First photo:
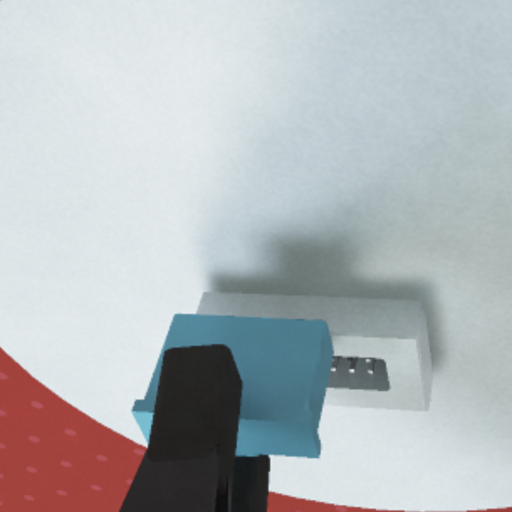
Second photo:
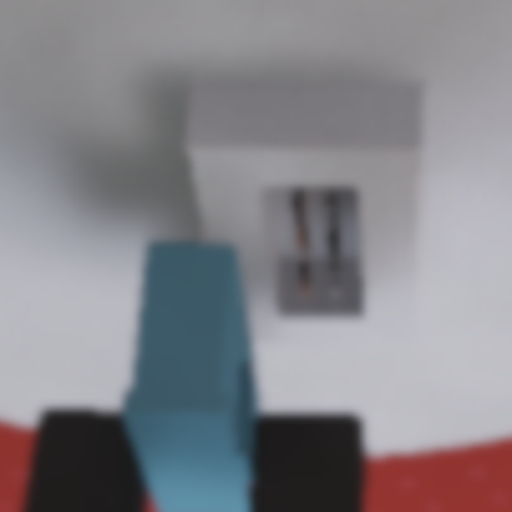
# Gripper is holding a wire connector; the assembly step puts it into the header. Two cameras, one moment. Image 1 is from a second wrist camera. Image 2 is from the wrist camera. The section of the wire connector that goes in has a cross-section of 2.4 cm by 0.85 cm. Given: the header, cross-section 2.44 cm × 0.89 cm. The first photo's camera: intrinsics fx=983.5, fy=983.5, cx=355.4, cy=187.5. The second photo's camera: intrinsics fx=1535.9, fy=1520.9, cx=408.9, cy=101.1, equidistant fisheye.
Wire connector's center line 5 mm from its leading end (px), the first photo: (246, 359)
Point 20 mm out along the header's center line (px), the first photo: (287, 485)
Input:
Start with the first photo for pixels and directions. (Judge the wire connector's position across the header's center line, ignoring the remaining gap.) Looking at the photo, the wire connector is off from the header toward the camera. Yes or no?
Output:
Yes
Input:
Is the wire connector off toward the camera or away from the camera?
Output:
toward the camera
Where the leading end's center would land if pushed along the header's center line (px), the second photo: (205, 293)
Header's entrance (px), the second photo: (315, 257)
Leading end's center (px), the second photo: (204, 304)
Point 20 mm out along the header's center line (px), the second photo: (307, 451)
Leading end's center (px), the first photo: (254, 332)
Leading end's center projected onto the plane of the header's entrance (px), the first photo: (256, 326)
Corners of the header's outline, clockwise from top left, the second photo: (256, 185), (359, 185), (365, 319), (276, 319)
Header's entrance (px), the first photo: (312, 371)
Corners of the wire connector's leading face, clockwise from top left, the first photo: (172, 311), (327, 319), (335, 353), (186, 345)
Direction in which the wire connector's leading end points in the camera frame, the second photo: [0.00, -0.80, 0.60]
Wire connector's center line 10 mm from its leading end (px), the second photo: (196, 395)
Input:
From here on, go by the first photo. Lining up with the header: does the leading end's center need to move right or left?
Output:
Right
